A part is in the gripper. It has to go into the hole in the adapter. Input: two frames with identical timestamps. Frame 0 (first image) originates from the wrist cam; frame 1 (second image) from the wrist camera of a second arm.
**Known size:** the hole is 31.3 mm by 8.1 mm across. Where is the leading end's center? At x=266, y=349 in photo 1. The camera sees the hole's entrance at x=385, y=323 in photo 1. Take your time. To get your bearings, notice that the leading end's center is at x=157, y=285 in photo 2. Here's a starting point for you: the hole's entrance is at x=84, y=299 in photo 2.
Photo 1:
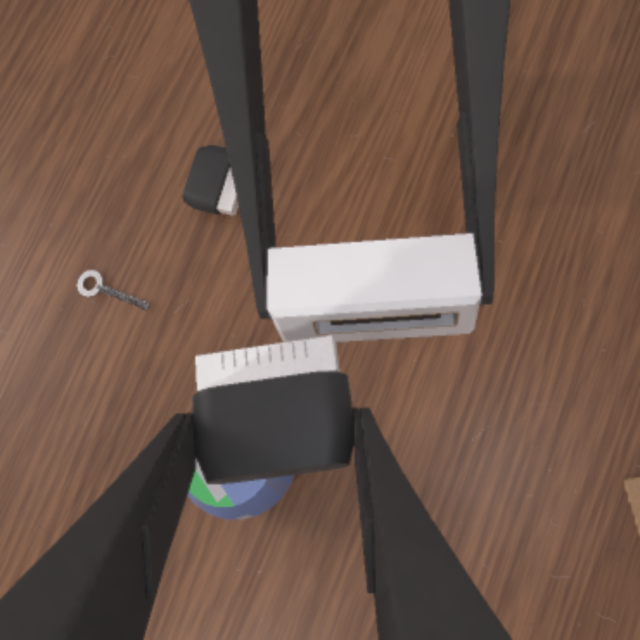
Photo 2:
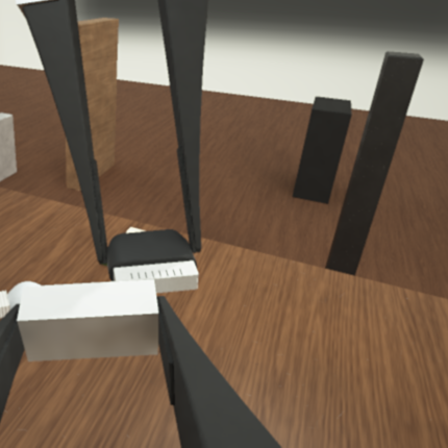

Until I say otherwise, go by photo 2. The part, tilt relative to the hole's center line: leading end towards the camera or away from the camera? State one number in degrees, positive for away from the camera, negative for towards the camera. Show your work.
Leading end at x=157, y=285
20 mm back along its center line: x=148, y=252
If it were straight, that would be at x=152, y=249
The difference has a component of 2.3 px away from the camera
At about 1.81 px/mm, that's 2.3 / 1.81 = 1.3 mm
Its tail end leans asin(1.3 / 20) = 4° that way, so its leading end points towards the camera
Answer: -4
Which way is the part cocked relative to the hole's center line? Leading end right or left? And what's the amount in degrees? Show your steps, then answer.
Leading end at x=157, y=285
20 mm back along its center line: x=148, y=252
If it were straight, that would be at x=152, y=249
The difference has a component of 4.0 px left
At about 2.44 px/mm, that's 4.0 / 2.44 = 1.6 mm
Its tail end leans asin(1.6 / 20) = 5° that way, so its leading end points right
Answer: Right, 5°
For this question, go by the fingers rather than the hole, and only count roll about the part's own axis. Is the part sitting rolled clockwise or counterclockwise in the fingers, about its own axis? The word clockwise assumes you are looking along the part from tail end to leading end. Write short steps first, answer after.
Across its leading end, its midline runs from x=116, y=289 to x=197, y=282
Square in the fingers, that would run from x=116, y=293 to x=198, y=278
So it's rolled about 7° counterclockwise
Answer: Counterclockwise
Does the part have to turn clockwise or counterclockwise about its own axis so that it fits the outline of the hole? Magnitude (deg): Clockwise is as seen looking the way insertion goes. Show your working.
Across its leading end, its midline runs from x=116, y=289 to x=197, y=282
Matched to the hole, that would run from x=116, y=290 to x=198, y=281
So it's rolled about 2° counterclockwise
Answer: Clockwise, 2°
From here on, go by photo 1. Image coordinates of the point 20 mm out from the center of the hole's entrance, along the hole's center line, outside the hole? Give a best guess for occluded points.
x=392, y=413
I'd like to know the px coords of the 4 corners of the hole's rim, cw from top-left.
x=314, y=322, x=456, y=312, x=455, y=325, x=318, y=333
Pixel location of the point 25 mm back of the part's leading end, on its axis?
x=277, y=465
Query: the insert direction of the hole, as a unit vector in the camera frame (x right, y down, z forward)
[-0.02, -0.88, 0.47]
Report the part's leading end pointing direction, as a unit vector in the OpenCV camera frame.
[-0.11, -0.90, 0.42]
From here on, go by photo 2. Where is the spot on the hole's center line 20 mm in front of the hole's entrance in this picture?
x=86, y=261
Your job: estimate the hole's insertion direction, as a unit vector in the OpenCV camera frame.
[0.03, 0.58, -0.82]
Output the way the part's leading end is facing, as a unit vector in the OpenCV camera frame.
[0.10, 0.52, -0.85]
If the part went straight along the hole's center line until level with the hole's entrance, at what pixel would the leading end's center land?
x=158, y=294
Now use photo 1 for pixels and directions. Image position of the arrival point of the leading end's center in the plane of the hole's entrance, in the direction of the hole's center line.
x=266, y=330
